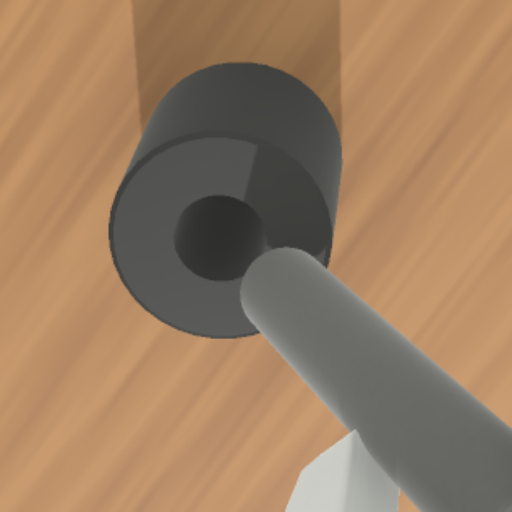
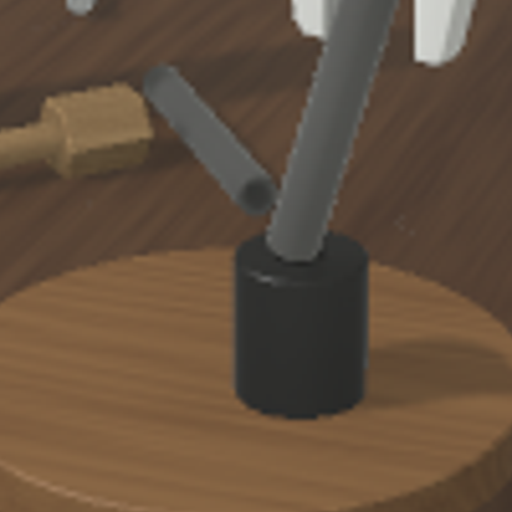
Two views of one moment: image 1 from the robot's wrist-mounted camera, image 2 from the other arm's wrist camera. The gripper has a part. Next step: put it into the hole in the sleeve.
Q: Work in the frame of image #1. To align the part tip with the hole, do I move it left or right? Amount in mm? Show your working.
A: Tip at [283, 290], hole at [220, 238]
Gap along the axis ≈ 3.5 mm
Pushed straight in, it lands at [287, 271]
Its miss has a component of 72.9 px right
Scale that way ≈ 14.3 px/mm
Offset = 72.9 / 14.3 = 5.1 mm
=> Left, 5.1 mm
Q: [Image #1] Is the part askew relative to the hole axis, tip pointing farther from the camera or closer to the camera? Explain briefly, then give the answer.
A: Tip at [283, 290]
30 mm back along its center line: [418, 423]
If it were straight, that would be at [243, 510]
The difference has a component of 105.7 px closer to the camera
At about 16.76 px/mm, that's 105.7 / 16.76 = 6.3 mm
Its tail end leans asin(6.3 / 30) = 12° that way, so its tip points farther from the camera
=> Farther
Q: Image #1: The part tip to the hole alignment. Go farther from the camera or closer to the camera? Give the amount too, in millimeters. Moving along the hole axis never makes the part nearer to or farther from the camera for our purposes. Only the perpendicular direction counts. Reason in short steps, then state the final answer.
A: Image #1: tip at [283, 290], hole at [220, 238]
Image #2: tip at [292, 244], hole at [301, 253]
Let g be the gap along the axis, d the offset away from image #1's camera, and s the offset to the right in image #1
s ≈ 5.1 mm
In image #1 it looks 2.3 mm out along the axis: 0.38 g + 0.92 d - 0.05 s = 2.3
In image #2 it looks 1.1 mm out along the axis: 0.91 g - 0.03 d - 0.41 s = 1.1
Solving: g = 3.5 mm, d = 1.3 mm
=> Closer, 1.3 mm
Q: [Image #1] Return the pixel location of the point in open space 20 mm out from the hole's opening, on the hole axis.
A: [185, 360]
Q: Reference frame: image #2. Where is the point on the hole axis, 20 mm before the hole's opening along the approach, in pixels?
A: [302, 91]
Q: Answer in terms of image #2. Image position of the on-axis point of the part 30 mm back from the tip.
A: [358, 31]
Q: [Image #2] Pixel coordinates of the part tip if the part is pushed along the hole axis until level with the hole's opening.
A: [292, 272]
